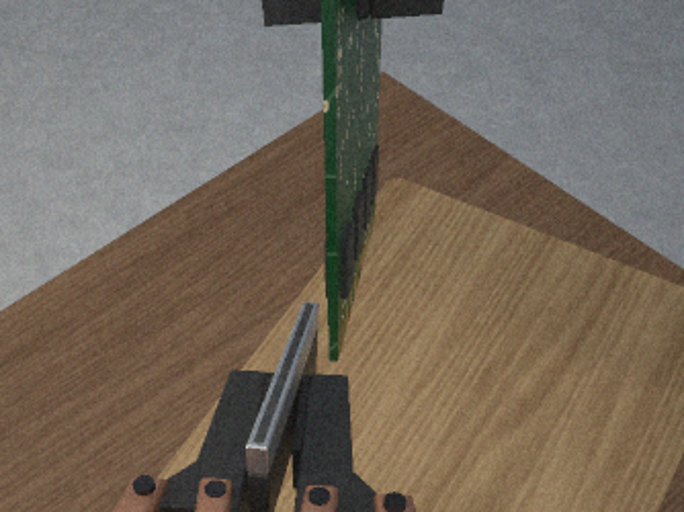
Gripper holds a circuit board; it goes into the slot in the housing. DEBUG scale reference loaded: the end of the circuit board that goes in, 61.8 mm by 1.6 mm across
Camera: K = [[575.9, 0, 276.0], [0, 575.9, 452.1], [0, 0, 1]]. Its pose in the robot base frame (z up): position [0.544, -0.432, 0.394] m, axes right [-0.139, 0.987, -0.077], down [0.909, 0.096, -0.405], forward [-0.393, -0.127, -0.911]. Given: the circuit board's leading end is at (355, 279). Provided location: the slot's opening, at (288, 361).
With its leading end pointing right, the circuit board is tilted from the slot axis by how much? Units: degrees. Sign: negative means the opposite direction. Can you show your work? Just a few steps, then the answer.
Leading end at (355, 279)
30 mm back along its center line: (358, 119)
If it were straight, that would be at (369, 117)
The difference has a component of 11.6 px left
At about 5.72 px/mm, that's 11.6 / 5.72 = 2.0 mm
Its rear end leans asin(2.0 / 30) = 4° that way, so its leading end points right
Final answer: 4

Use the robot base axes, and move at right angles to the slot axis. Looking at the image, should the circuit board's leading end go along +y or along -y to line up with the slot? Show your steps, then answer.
Move right ≈ -14.3 mm, along [-0.07, 1.00, -0.03]
Move to the far side ≈ 2.7 mm, along [-0.90, -0.08, -0.43]
y: -14.3 × 1.0 + 2.7 × -0.08 = -14.5 mm
Final answer: -y

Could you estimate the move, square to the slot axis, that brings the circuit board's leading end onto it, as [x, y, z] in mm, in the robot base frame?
[-1.3, -14.5, -0.6]

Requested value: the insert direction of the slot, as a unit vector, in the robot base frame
[0.43, 0.00, -0.90]

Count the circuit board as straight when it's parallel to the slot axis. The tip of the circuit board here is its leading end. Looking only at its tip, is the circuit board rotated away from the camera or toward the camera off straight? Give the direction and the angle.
Away from the camera, 2°

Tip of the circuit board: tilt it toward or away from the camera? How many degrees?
Toward, 2°

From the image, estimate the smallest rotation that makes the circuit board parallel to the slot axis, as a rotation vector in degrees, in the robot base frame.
[-3, -2, -2]
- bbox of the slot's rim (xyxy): [253, 304, 313, 442]
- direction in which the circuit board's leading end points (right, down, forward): [0.08, 0.73, 0.68]
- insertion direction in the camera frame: [0.01, 0.76, 0.65]
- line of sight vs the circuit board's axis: 64°
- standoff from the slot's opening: 22.4 mm
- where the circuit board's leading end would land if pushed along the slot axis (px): (348, 369)
